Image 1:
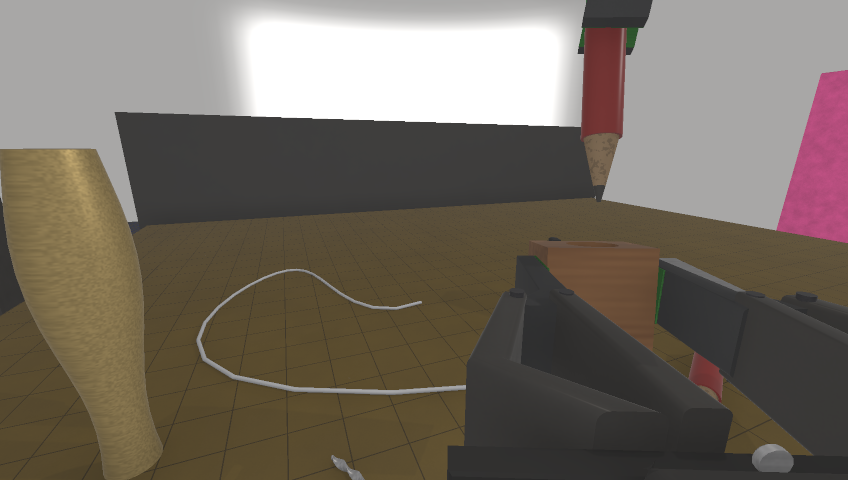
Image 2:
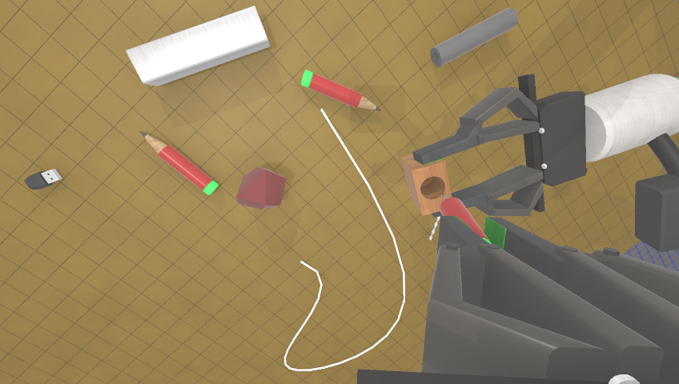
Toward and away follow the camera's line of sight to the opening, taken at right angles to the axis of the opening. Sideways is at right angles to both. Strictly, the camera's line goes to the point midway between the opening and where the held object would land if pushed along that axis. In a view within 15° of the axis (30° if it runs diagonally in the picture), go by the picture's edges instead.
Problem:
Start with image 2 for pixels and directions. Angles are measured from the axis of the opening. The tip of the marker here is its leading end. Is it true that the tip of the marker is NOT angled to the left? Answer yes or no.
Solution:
yes

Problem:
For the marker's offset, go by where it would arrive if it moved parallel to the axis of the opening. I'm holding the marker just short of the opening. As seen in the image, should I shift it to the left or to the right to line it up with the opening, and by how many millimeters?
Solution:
To the left, 3 mm

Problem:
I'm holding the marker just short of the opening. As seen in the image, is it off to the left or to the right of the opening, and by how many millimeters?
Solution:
To the right, 3 mm

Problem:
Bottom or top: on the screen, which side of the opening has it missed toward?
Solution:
top
